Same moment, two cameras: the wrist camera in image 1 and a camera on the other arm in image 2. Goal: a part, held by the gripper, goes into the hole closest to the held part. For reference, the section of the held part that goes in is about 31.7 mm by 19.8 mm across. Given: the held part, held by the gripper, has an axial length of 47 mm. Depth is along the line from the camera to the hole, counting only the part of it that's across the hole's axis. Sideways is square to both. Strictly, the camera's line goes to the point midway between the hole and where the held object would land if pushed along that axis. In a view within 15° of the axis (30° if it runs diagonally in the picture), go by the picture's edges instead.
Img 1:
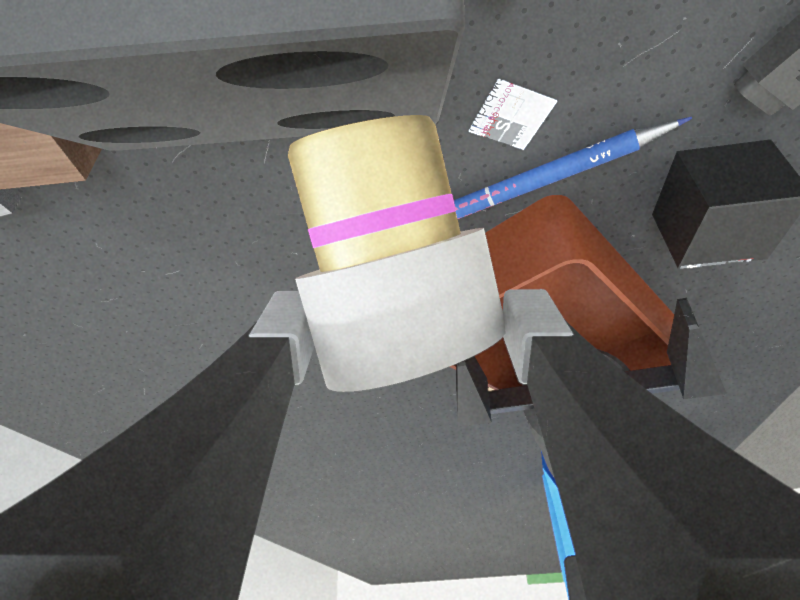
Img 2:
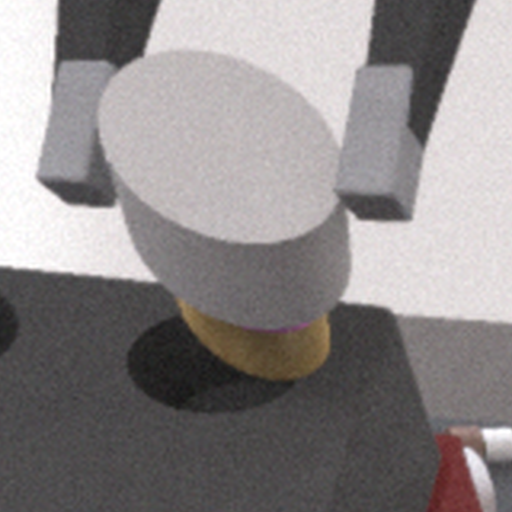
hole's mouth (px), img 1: (303,71)
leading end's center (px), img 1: (362,132)
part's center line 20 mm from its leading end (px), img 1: (387,231)
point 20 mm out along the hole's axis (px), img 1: (312,174)
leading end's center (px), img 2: (253,318)
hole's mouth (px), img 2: (213,361)
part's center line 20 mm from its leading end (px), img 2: (240,250)
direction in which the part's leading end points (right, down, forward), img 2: [0.00, 0.43, 0.90]
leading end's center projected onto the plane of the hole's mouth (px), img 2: (273,360)
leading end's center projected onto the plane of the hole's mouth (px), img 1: (357,64)
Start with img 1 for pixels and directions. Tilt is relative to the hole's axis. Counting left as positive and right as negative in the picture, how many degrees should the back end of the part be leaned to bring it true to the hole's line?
10°
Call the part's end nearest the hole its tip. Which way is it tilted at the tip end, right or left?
left
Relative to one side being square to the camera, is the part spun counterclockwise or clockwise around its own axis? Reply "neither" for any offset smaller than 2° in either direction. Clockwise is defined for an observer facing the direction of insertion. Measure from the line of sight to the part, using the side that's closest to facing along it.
clockwise
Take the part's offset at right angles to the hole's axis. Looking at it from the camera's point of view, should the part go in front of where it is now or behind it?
behind
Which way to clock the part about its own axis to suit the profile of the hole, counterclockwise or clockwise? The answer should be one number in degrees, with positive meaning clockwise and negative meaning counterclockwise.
-28
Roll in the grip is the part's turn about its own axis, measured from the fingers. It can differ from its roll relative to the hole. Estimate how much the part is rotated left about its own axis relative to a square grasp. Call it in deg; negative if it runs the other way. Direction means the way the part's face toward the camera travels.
-28
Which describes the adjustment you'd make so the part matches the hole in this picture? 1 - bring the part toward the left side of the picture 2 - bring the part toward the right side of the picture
1
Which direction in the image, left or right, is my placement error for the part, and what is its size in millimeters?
Right, 10.8 mm
